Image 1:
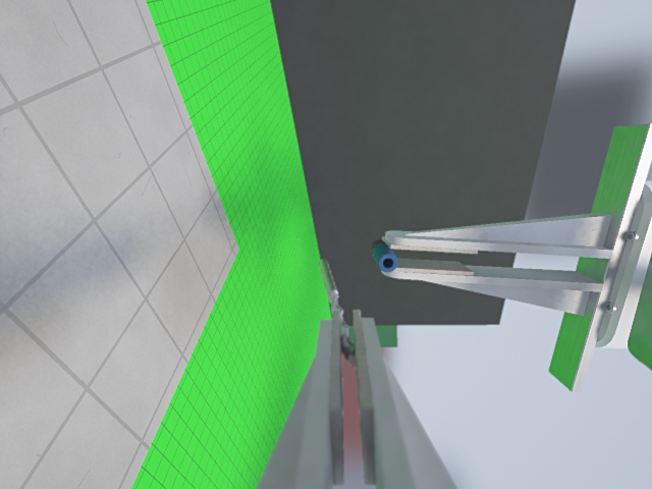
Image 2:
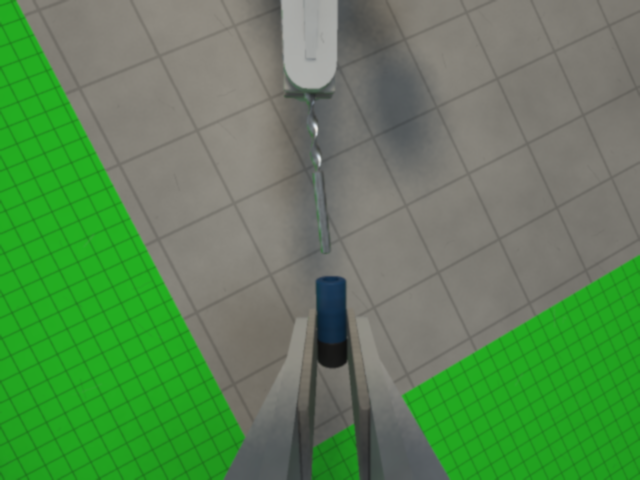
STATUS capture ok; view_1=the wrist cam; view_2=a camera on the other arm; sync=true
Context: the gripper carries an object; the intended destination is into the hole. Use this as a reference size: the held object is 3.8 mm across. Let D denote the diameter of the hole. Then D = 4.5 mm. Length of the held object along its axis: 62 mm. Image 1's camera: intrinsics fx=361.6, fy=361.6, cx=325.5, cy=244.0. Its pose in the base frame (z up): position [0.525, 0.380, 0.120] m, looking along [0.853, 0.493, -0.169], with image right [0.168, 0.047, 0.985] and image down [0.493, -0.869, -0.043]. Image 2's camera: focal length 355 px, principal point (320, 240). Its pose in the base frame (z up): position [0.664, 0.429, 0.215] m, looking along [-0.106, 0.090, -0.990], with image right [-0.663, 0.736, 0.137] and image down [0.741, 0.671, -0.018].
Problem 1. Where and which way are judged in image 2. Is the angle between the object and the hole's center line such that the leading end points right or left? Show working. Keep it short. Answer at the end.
Leading end at (326, 252)
30 mm back along its center line: (317, 164)
If it were straight, that would be at (324, 164)
The difference has a component of 7.0 px left
At about 3.04 px/mm, that's 7.0 / 3.04 = 2.3 mm
Its back end leans asin(2.3 / 30) = 4° that way, so its leading end points right
Answer: Right
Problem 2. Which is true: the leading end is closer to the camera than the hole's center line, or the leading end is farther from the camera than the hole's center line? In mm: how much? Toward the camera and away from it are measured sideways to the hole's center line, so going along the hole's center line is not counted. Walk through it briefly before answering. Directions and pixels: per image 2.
Image 2: leading end at (326, 252), hole at (330, 279)
Image 1: leading end at (323, 263), hole at (388, 263)
Let g be the gap along the axis, d the offset away from image 2's camera, and s the offset to the right in image 2
s ≈ -1.1 mm
In image 2 it looks 9.2 mm out along the axis: 0.97 g + 0.26 d = 9.2
In image 1 it looks -22.5 mm across the axis (right is positive): -0.82 d + 0.58 s = -22.5
Solving: g = 2.3 mm, d = 26.7 mm
Answer: Farther, 26.7 mm
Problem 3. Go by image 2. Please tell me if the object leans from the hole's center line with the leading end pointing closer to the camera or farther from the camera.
Farther
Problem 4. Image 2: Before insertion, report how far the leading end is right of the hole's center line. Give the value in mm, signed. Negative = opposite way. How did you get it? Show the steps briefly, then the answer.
Leading end at (326, 252), hole at (330, 279)
Gap along the axis ≈ 2.4 mm
Pushed straight in, it lands at (326, 259)
Its miss has a component of 3.6 px left
Scale that way ≈ 3.23 px/mm
Offset = 3.6 / 3.23 = 1.1 mm
Answer: -1.1
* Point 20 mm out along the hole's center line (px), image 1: (398, 280)
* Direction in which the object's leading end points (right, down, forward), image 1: [-0.12, -0.33, 0.93]
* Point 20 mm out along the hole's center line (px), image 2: (329, 205)
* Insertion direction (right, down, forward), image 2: [0.03, 0.99, 0.15]
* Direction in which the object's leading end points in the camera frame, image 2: [0.11, 0.96, 0.26]
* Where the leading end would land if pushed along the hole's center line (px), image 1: (323, 261)
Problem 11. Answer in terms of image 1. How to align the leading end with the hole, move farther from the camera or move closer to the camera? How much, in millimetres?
Farther, 8.6 mm
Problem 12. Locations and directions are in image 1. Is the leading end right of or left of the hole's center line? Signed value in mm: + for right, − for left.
-25.3
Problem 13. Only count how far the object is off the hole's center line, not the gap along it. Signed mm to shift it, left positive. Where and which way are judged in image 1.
-25.3 mm
